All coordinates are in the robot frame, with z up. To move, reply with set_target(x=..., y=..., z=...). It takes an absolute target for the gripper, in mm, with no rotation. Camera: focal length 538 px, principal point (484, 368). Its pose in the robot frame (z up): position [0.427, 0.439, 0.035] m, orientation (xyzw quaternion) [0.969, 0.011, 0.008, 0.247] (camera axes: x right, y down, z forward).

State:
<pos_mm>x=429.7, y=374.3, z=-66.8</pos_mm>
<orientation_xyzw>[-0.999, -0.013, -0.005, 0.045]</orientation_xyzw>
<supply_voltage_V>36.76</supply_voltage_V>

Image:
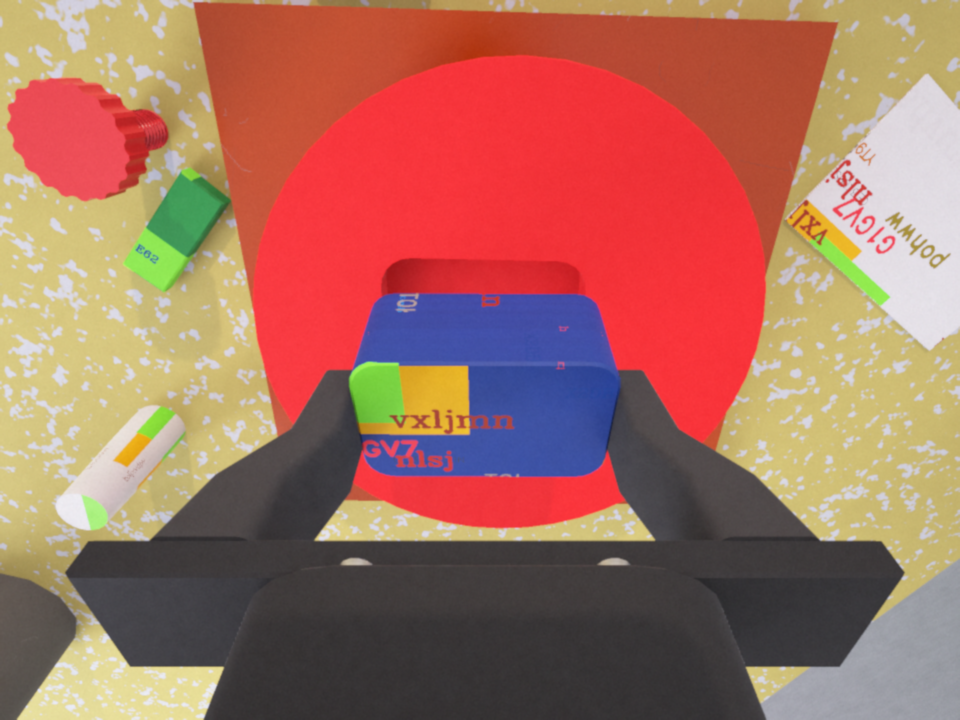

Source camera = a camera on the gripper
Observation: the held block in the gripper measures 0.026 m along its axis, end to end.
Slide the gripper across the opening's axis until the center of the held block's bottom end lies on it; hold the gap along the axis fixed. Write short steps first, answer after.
Now at x=429.7, y=374.3, z=-66.8
Move by x=-0.3, y=-5.1, z=0.0
x: 429.7 - 0.3 = 429.4
y: 374.3 - 5.1 = 369.2
z: -66.8 + 0.0 = -66.8
Final answer: set_target(x=429.4, y=369.2, z=-66.8)
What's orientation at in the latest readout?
[-0.999, -0.013, -0.005, 0.045]
